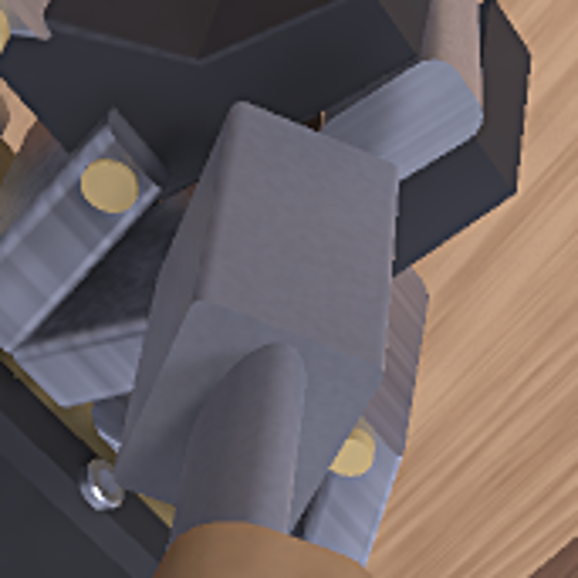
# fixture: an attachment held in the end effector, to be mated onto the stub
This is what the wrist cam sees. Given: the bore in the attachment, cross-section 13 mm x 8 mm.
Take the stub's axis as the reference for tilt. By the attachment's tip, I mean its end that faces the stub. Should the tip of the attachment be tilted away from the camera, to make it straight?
Yes
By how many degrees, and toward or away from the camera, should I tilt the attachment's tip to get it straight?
4.6 degrees, away from the camera.
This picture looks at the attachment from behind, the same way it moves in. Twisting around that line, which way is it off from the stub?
Counterclockwise.
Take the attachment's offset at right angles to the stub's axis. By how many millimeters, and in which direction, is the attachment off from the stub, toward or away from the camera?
6.6 mm away from the camera
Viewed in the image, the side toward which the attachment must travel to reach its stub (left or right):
Right
